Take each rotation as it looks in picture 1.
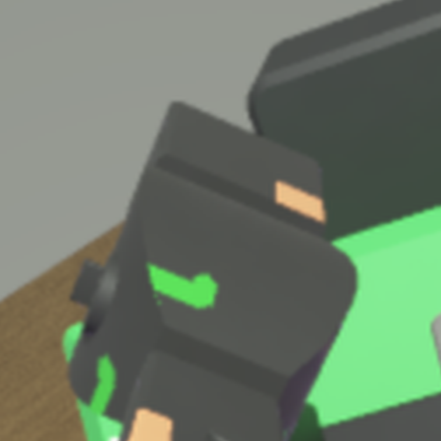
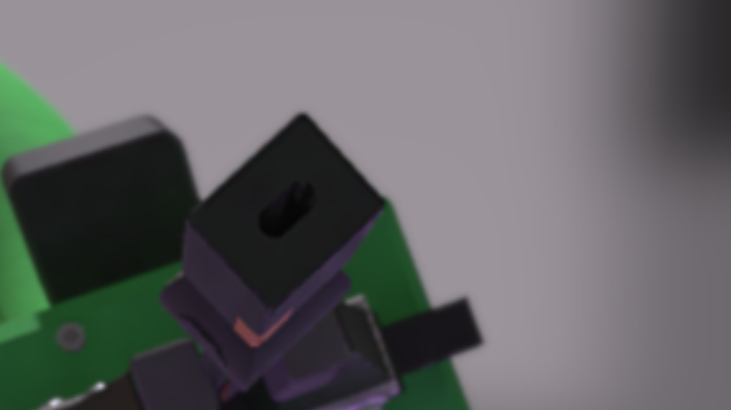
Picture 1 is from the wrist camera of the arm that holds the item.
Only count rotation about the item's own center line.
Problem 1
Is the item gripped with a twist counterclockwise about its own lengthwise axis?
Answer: no

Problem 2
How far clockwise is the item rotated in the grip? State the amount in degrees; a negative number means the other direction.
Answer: 22.5
